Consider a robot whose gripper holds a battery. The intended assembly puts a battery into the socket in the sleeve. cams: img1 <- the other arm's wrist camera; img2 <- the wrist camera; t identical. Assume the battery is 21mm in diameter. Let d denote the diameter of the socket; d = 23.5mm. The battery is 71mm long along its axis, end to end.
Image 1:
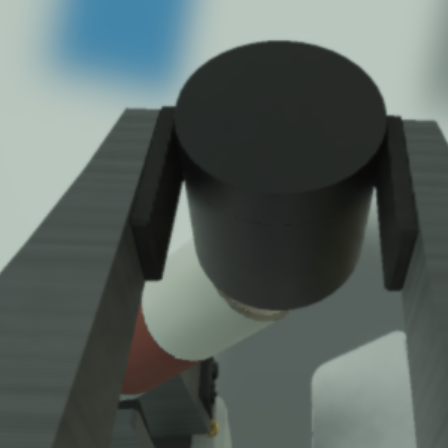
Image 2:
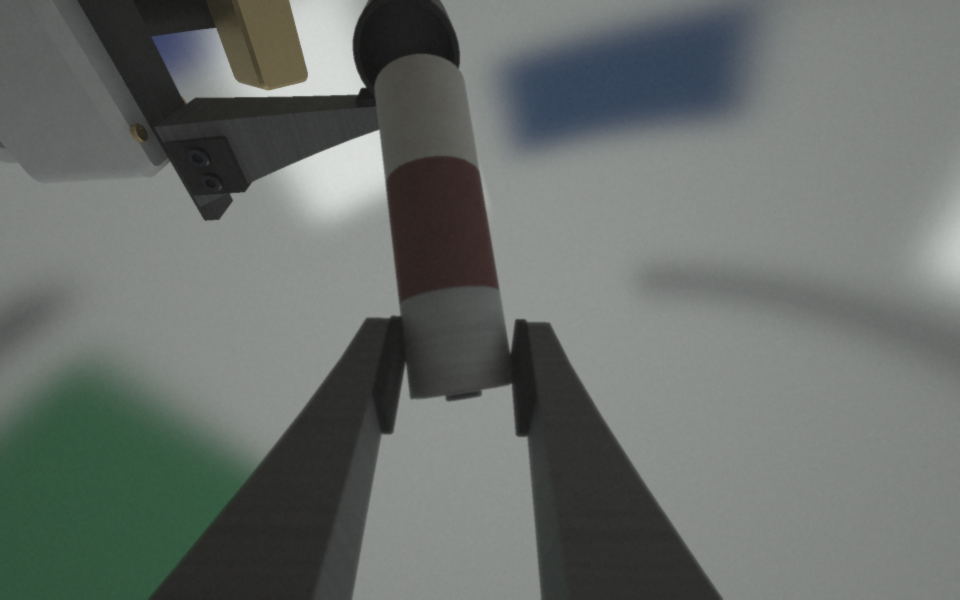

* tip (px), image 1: (257, 260)
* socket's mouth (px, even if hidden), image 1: (279, 231)
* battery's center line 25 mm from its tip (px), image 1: (188, 306)
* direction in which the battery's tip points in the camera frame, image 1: [0.60, -0.54, -0.59]
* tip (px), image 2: (420, 88)
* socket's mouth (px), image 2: (407, 57)
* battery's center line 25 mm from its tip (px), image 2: (434, 186)
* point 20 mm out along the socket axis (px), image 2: (407, 79)
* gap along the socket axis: 13.6 mm
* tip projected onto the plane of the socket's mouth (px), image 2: (419, 73)
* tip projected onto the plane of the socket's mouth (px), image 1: (256, 217)
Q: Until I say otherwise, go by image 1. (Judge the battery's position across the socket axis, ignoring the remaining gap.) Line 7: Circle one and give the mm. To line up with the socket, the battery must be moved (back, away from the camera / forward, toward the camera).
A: Forward, toward the camera, 2.7 mm
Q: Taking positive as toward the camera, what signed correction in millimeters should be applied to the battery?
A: +2.7 mm
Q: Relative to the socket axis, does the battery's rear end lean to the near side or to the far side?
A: far side
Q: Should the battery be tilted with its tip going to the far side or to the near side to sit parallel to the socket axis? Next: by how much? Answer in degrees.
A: 5 degrees to the far side
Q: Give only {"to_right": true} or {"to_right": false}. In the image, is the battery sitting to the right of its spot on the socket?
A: {"to_right": false}
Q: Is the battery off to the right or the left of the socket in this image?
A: The left
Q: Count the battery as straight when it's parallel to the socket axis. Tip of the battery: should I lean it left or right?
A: Left.
